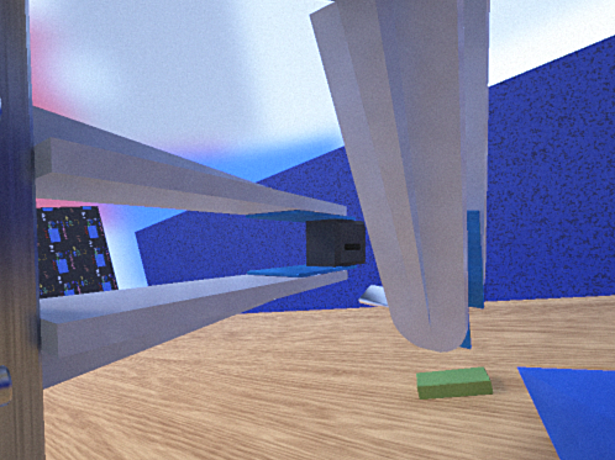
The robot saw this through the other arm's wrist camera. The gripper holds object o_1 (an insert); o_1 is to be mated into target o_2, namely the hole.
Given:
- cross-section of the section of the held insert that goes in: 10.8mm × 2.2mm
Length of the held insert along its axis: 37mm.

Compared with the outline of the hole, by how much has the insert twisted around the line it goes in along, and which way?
Anticlockwise, 26°.
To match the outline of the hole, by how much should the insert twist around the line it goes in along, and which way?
Clockwise, 26°.
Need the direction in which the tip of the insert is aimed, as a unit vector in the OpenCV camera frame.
[-0.80, -0.08, 0.60]
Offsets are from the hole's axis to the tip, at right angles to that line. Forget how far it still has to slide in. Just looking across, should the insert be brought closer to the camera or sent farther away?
closer
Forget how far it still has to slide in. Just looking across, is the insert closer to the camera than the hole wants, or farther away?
farther away
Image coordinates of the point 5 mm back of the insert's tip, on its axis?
[376, 295]
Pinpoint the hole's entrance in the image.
[352, 247]
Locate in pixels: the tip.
[365, 293]
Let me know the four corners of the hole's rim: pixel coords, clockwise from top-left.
[344, 243], [360, 243], [360, 250], [344, 251]
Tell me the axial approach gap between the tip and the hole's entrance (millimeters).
3
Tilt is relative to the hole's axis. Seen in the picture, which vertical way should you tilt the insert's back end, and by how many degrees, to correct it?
Up, 5°
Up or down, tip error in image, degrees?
Up 5°
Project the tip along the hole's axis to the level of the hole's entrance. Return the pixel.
[360, 293]
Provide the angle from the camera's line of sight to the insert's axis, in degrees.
59
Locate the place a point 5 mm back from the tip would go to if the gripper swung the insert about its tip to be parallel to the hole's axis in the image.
[376, 294]
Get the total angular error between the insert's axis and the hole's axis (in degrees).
5
